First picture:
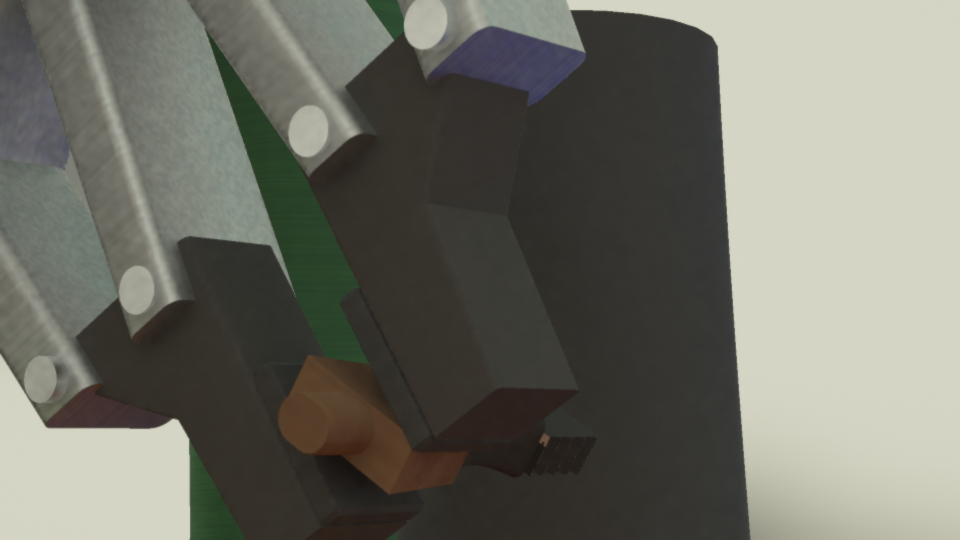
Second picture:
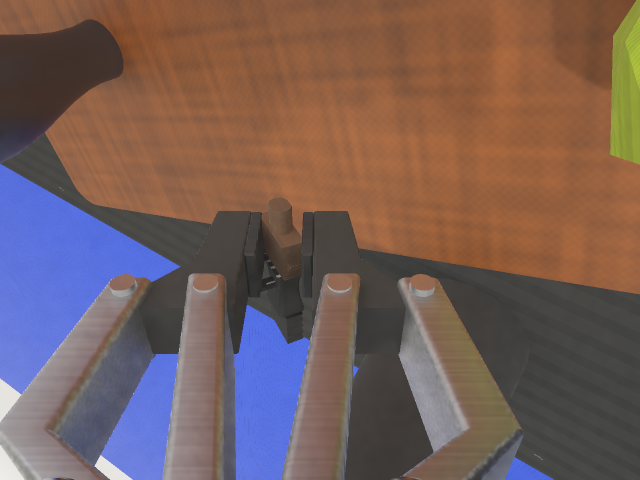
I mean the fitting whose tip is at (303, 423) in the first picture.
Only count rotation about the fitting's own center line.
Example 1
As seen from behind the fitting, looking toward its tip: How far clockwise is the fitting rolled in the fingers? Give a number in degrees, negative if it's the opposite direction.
26

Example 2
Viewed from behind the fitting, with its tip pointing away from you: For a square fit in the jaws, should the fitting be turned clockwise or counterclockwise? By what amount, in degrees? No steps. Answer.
counterclockwise, 26°

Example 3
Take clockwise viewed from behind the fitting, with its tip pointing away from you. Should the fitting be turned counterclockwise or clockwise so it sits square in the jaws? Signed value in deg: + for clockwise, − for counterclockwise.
-26
